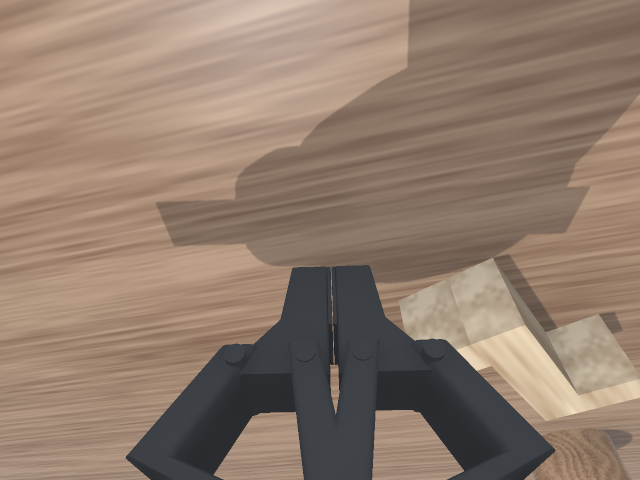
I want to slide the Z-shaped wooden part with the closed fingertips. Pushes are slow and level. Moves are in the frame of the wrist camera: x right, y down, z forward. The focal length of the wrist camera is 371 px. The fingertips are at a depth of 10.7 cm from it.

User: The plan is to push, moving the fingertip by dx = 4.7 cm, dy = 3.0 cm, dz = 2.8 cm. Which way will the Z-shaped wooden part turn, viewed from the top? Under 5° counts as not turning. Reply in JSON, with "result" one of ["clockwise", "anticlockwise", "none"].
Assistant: {"result": "anticlockwise"}

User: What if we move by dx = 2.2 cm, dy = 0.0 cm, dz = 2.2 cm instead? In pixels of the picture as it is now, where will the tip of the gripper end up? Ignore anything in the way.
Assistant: (392, 281)
